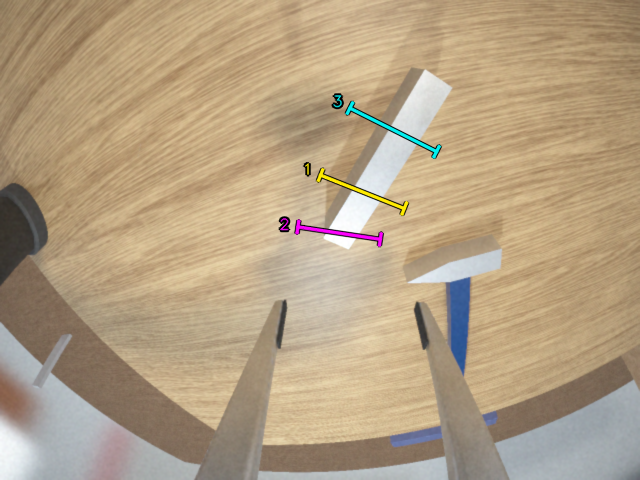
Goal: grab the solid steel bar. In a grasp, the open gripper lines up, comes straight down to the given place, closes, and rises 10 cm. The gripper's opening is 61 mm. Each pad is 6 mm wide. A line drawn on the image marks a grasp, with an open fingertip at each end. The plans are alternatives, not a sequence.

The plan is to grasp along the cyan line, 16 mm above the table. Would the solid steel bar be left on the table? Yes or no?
No

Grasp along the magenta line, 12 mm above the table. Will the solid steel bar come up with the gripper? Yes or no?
No
